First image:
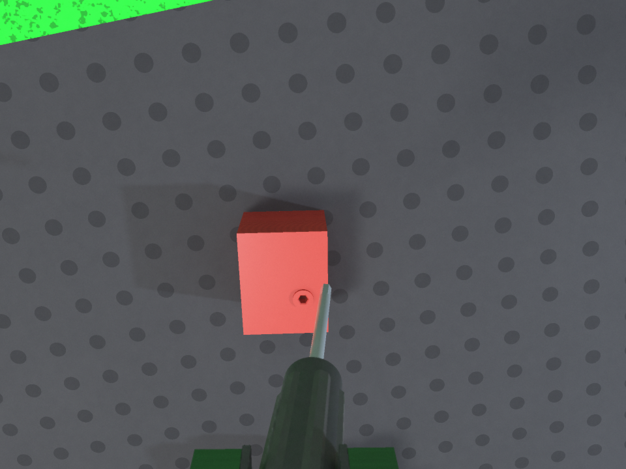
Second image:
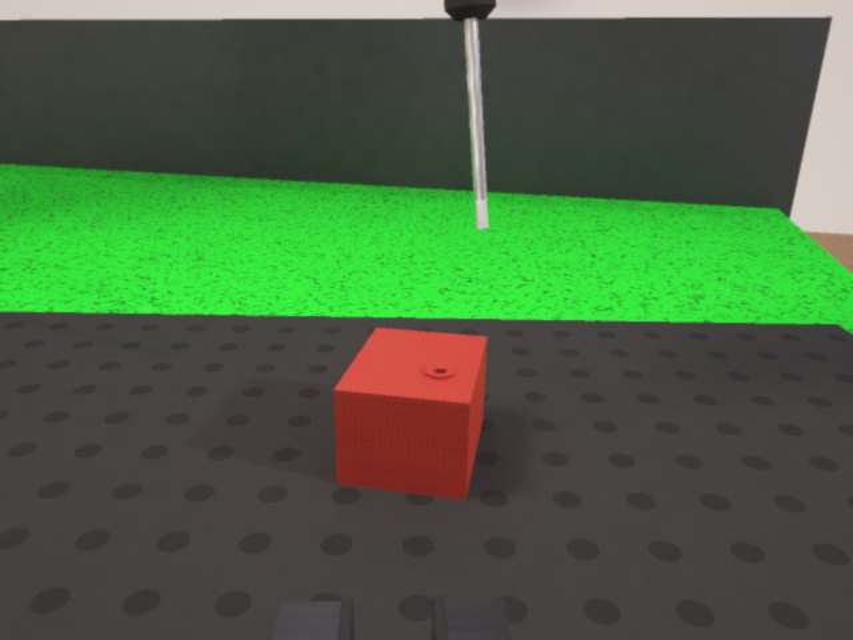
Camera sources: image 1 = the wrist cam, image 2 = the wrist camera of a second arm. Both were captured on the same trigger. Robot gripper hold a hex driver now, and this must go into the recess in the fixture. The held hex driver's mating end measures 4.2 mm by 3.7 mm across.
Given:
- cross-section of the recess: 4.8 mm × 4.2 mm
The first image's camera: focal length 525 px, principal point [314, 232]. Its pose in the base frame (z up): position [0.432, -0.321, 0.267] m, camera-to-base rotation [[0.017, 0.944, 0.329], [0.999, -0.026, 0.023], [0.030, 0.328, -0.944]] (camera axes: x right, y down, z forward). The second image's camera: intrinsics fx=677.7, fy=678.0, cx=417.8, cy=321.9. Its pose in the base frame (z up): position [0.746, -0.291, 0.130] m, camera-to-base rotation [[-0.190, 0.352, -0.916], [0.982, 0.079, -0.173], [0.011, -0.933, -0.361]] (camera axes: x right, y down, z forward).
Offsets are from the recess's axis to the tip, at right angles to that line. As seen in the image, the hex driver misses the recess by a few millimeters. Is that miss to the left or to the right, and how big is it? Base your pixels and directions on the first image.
To the right, 10.4 mm

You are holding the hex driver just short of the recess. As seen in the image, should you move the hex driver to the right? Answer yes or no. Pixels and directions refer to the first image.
No

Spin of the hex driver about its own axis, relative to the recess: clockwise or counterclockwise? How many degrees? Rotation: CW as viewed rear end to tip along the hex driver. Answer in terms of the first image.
Can't tell exactly from this view: somewhere between 21 deg clockwise and 9 deg counterclockwise. I'd look again from closer, or from another side.

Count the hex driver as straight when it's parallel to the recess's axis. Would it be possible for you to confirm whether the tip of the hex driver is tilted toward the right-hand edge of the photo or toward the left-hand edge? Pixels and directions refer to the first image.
It is tilted toward the right-hand edge.

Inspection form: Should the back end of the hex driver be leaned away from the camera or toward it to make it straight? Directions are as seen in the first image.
The back end should be leaned 3° away from the camera.

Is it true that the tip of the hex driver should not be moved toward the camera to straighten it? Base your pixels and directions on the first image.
No

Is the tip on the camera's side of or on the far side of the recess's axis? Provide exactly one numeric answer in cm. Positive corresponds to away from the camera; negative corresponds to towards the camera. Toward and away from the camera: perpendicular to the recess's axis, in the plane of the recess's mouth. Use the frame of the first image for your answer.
-2.52

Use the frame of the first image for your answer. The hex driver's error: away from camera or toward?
Toward the camera.

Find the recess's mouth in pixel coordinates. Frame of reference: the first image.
[303, 299]

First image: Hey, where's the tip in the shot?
[326, 287]

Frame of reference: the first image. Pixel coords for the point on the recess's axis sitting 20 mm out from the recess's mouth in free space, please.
[303, 319]

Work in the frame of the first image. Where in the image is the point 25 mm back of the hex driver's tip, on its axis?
[322, 314]

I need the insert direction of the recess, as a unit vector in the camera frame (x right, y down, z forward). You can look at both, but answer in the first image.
[-0.03, -0.33, 0.94]

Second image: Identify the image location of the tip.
[482, 228]

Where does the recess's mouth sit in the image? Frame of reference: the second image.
[439, 369]

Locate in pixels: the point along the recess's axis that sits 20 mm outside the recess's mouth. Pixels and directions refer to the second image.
[441, 312]

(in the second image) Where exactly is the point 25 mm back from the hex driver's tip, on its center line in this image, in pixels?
[478, 152]

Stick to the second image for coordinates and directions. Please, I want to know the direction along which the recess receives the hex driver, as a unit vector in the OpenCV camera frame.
[-0.01, 0.93, 0.36]

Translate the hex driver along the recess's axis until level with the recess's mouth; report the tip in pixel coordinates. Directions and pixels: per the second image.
[476, 342]

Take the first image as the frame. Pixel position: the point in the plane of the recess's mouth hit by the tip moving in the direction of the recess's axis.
[321, 250]
